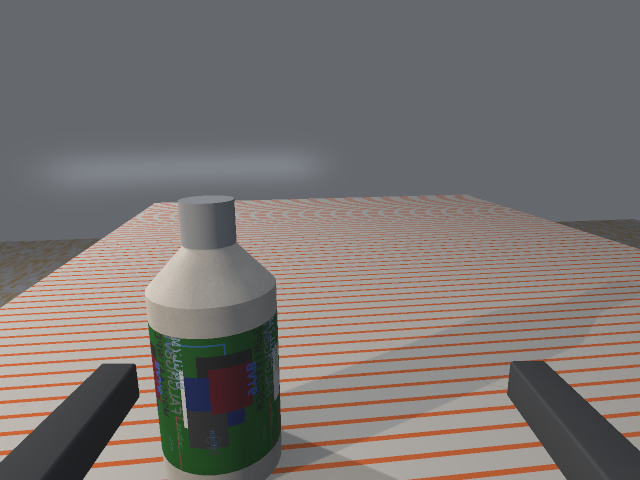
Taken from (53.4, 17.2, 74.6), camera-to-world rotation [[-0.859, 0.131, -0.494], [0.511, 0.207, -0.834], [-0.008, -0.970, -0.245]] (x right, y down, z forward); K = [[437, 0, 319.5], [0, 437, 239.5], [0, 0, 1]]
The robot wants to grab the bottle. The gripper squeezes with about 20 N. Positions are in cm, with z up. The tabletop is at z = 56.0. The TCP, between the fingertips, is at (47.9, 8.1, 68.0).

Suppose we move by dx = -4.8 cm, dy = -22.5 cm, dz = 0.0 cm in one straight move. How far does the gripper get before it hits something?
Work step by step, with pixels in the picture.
Path of the gripper's tip: (322, 379) to (222, 220)
Height above the table: 12.0 cm to 12.0 cm
After 19.0 cm, the body of the gripper hits the bottle at (189, 309).
Answer: About 19.0 cm

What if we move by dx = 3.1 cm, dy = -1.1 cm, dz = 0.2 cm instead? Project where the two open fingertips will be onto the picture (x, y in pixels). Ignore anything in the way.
(1, 388) and (394, 386)
